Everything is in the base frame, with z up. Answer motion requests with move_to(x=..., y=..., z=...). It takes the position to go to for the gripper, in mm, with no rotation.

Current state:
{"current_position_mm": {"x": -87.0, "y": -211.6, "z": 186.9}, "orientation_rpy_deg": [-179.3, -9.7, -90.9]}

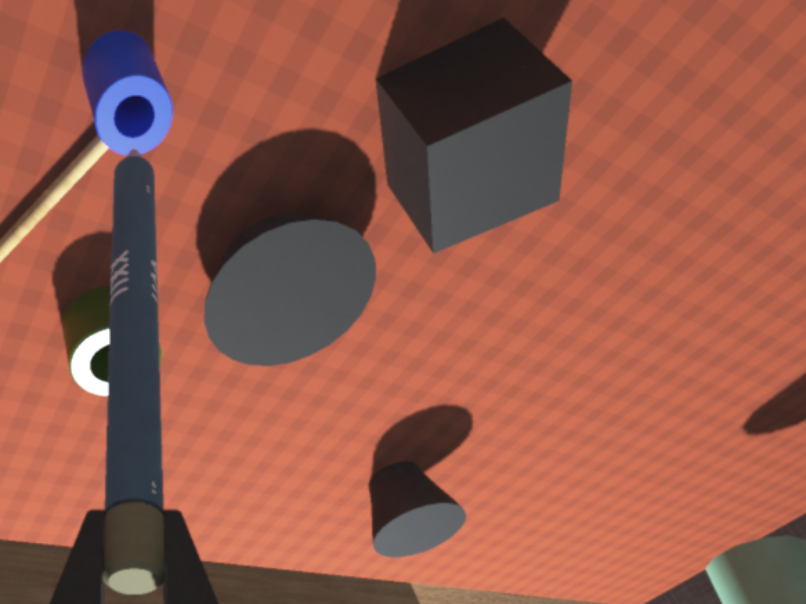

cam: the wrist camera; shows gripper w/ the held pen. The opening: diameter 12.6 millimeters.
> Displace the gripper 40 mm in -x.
move_to(x=-127.0, y=-211.6, z=186.9)
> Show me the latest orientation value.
[-179.3, -9.7, -90.9]
